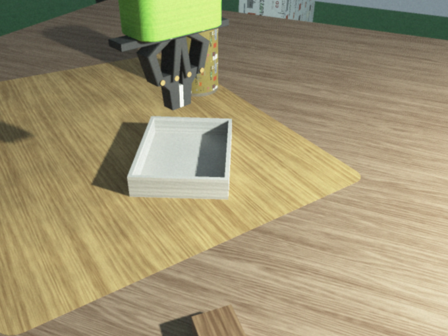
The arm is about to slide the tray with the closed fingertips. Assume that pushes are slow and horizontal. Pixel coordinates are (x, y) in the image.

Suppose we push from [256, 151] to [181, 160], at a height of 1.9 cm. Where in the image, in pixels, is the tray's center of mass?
[186, 157]

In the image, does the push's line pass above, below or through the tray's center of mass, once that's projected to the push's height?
Below it

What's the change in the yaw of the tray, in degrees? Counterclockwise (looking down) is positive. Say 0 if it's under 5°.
-35
